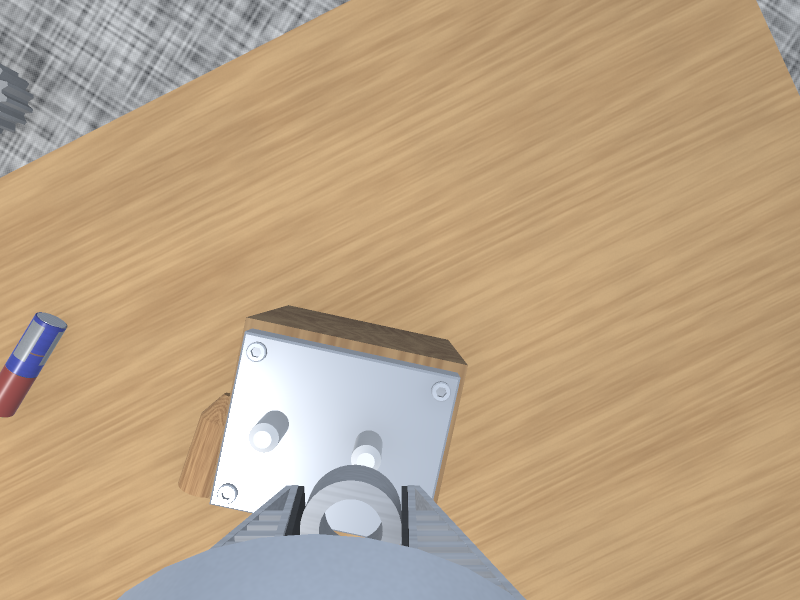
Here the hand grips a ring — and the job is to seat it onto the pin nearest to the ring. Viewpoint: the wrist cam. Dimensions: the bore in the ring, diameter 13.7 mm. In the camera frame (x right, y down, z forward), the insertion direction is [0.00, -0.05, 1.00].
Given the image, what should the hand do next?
It's lined up and straight, so slide it straight on.
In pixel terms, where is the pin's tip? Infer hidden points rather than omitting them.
(365, 461)
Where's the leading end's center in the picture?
(354, 510)
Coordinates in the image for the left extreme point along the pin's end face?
(356, 460)
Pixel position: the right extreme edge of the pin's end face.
(374, 463)
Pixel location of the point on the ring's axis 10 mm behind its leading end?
(350, 529)
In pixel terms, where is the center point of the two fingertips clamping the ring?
(353, 510)
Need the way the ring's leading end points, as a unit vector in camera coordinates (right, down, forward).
[0.00, -0.04, 1.00]
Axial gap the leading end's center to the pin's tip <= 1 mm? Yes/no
No
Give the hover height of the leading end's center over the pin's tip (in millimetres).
34.7
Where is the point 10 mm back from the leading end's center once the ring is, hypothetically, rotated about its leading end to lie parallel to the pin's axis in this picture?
(350, 530)
